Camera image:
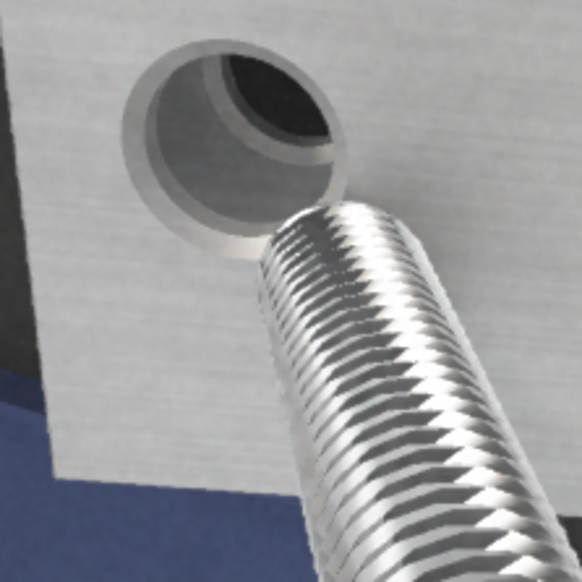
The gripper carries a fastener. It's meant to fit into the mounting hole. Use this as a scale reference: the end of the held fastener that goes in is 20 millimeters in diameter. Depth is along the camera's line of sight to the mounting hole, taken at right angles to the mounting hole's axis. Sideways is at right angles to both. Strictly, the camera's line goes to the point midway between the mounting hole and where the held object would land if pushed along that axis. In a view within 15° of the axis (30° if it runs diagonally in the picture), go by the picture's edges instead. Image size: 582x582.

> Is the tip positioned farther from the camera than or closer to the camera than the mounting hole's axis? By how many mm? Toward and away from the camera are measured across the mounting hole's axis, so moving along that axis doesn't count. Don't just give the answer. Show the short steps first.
Tip at (342,278), mounting hole at (235,153)
Gap along the axis ≈ 2.7 mm
Pushed straight in, it lands at (346,269)
Its miss has a component of 43.4 px farther from the camera
Scale that way ≈ 7.98 px/mm
Offset = 43.4 / 7.98 = 5.4 mm
Final answer: 5.4 mm farther
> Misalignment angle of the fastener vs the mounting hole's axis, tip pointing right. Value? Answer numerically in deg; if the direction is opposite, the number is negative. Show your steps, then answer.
Tip at (342,278)
50 mm back along its center line: (417,491)
If it were straight, that would be at (247,495)
The difference has a component of 143.9 px right
At about 11.66 px/mm, that's 143.9 / 11.66 = 12.3 mm
Its back end leans asin(12.3 / 50) = 14° that way, so its tip points left
Final answer: -14
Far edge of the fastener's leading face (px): (306,342)
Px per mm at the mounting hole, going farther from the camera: 8.2
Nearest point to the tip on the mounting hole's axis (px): (230,160)
